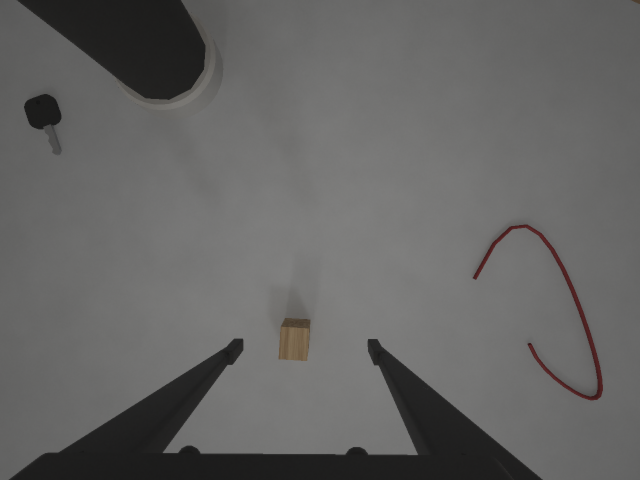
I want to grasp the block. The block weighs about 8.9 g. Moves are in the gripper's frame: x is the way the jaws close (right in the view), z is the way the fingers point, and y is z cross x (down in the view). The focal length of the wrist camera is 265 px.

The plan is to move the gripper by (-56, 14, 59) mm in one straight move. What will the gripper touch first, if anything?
The block

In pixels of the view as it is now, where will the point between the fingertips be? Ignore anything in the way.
(242, 333)

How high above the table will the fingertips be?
19 mm

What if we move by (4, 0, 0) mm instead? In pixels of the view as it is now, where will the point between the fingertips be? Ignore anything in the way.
(311, 344)

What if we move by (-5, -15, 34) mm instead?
(301, 306)

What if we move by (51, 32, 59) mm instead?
(371, 357)

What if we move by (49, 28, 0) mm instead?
(387, 392)
